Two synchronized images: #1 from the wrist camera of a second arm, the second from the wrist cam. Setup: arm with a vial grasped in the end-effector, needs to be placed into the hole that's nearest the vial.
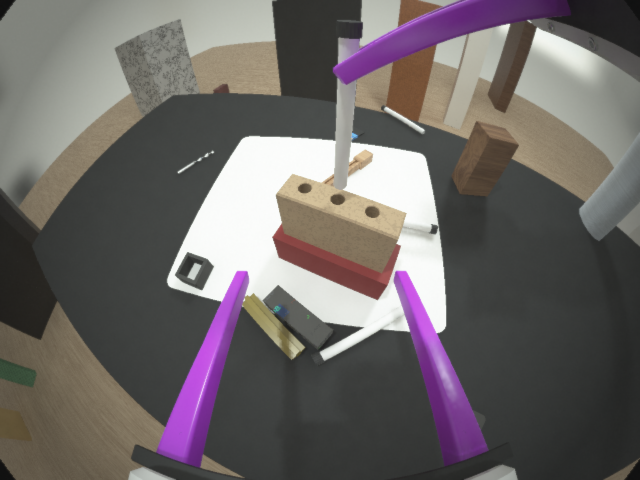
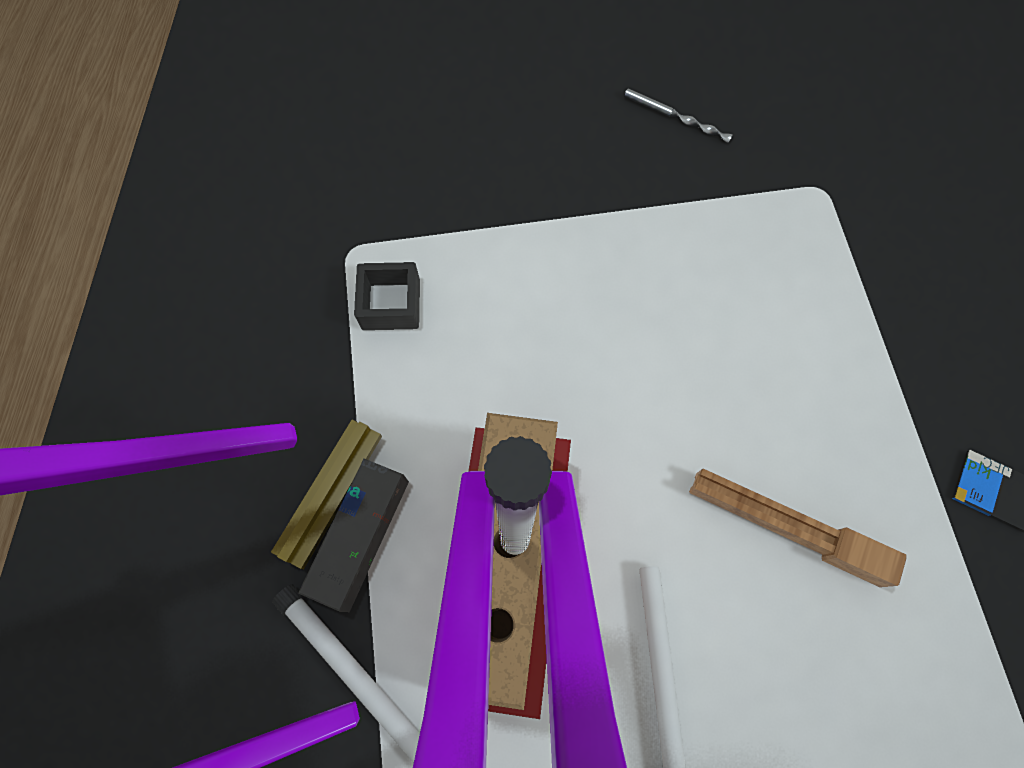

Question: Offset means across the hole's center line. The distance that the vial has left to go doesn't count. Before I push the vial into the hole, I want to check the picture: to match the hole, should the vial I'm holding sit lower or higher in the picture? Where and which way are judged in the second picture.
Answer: higher
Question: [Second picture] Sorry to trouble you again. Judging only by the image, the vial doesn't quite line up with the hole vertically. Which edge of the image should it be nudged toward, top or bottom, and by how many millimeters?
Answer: Top, 0.7 mm
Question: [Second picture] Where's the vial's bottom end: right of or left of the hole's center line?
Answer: right
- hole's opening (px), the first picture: [337, 199]
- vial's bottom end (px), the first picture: [340, 185]
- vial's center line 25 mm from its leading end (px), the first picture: [342, 153]
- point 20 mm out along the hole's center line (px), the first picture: [339, 176]
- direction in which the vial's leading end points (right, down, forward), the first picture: [0.01, 0.54, 0.84]
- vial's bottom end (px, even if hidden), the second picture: [515, 540]
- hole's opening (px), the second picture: [508, 541]
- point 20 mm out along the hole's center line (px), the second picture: [508, 533]
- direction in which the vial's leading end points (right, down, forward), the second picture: [0.00, 0.34, 0.94]
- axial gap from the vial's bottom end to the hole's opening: 10.6 mm
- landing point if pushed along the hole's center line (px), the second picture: [514, 544]
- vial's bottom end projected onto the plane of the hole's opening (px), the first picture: [339, 197]
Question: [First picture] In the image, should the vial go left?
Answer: Yes
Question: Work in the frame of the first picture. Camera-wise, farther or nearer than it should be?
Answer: Farther
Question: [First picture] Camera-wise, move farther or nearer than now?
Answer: Nearer
